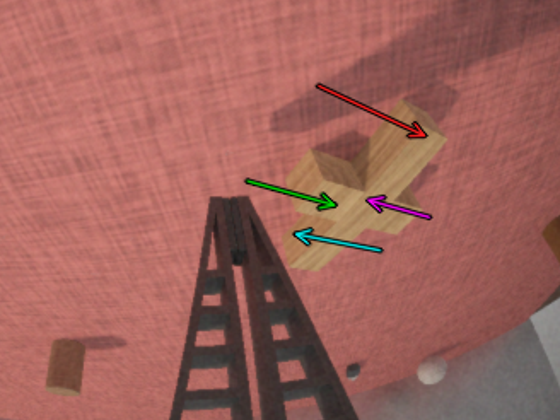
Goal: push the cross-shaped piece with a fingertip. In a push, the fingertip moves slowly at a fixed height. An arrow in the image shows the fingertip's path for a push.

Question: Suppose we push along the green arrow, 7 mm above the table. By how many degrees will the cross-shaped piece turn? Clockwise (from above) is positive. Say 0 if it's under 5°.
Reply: -21
